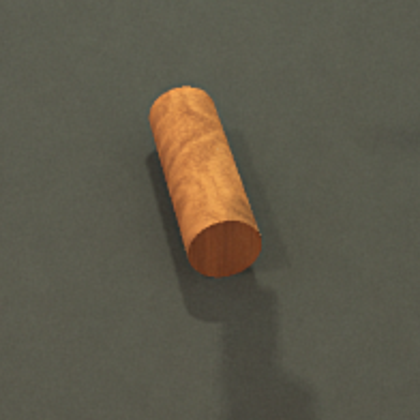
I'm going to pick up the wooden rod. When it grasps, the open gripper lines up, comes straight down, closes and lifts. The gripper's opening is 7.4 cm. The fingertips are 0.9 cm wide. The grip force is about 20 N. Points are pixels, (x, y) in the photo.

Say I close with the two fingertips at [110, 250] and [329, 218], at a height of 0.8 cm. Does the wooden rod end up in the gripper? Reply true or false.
true
